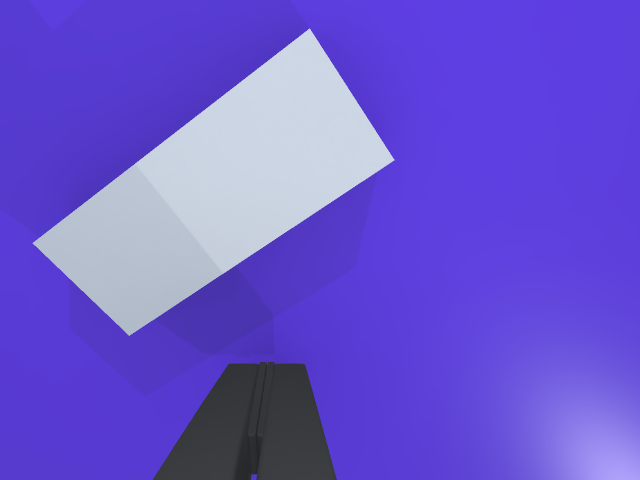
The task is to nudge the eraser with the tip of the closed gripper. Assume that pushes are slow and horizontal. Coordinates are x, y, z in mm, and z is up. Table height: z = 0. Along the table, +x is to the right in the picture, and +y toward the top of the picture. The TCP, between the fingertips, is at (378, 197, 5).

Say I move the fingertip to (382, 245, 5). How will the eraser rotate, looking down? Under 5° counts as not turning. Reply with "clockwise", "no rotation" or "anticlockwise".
anticlockwise

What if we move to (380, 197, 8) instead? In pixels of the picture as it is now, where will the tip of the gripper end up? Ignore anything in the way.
(276, 390)

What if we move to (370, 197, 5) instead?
(229, 379)
